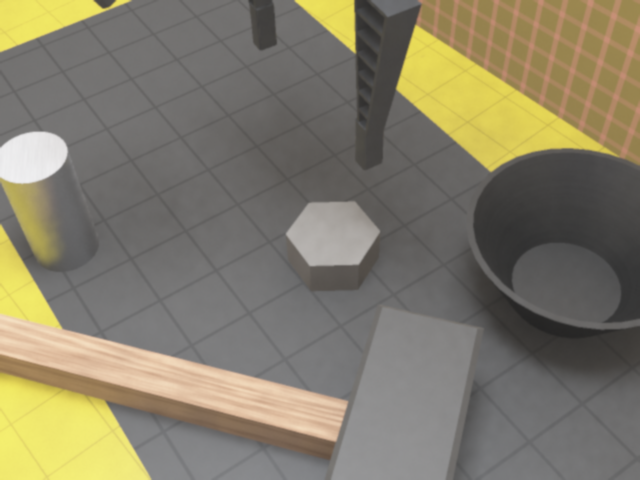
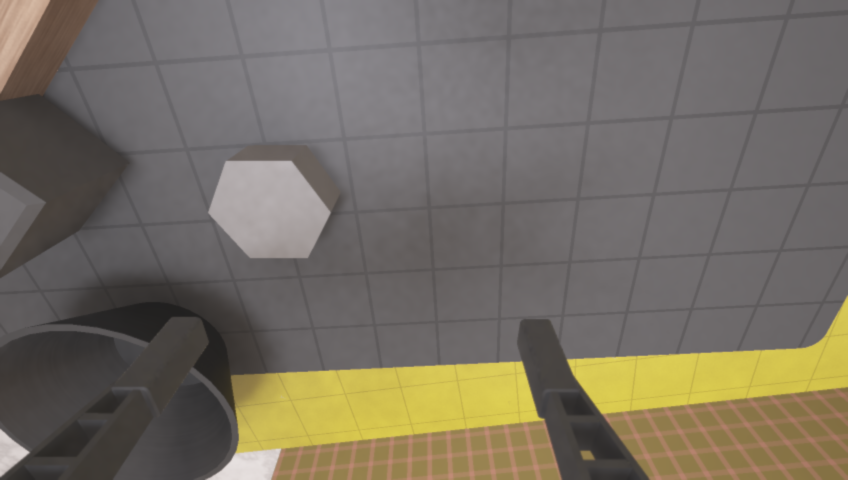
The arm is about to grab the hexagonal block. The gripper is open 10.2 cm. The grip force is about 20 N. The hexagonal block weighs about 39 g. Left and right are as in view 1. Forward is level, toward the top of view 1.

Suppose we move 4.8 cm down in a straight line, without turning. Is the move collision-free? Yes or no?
Yes
